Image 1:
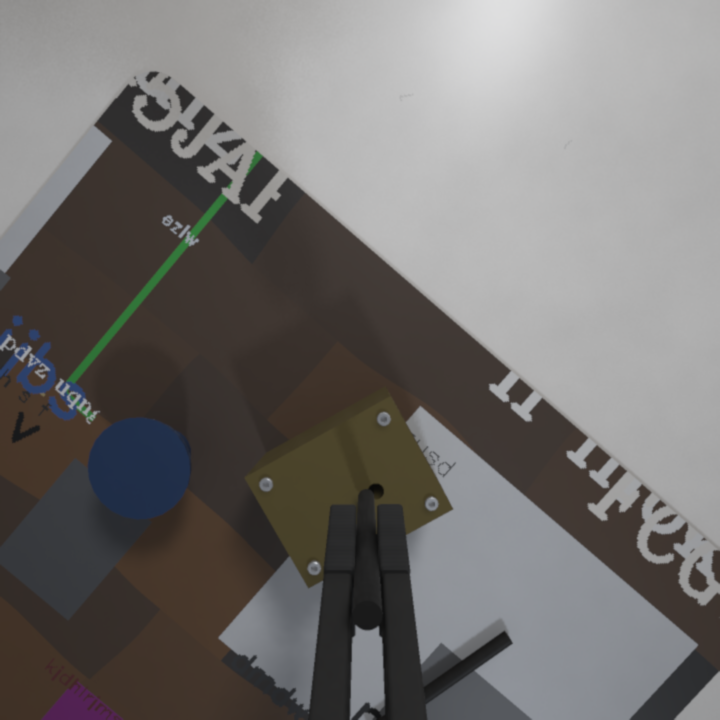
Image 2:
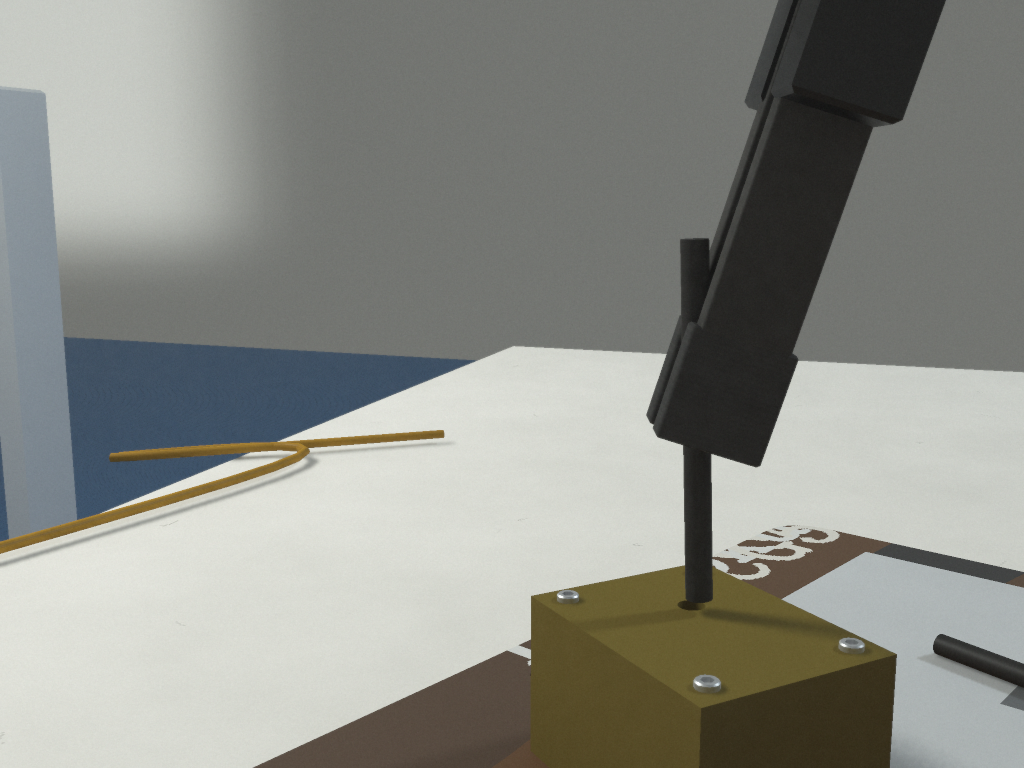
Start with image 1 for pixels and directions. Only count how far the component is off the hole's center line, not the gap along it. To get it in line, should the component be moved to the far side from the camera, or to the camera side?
To the camera side, 0.8 mm.

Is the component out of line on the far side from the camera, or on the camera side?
On the far side from the camera, 0.8 mm.

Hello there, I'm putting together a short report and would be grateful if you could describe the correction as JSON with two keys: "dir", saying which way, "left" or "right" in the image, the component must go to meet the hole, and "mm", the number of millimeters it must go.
{"dir": "right", "mm": 3.3}

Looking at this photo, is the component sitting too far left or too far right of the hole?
It's sitting too far left.

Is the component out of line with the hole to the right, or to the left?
left

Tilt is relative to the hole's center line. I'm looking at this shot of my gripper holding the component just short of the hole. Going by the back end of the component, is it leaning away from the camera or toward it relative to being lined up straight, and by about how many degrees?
Toward the camera, 2°

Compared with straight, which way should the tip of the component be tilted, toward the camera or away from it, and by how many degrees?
Toward the camera, 2°
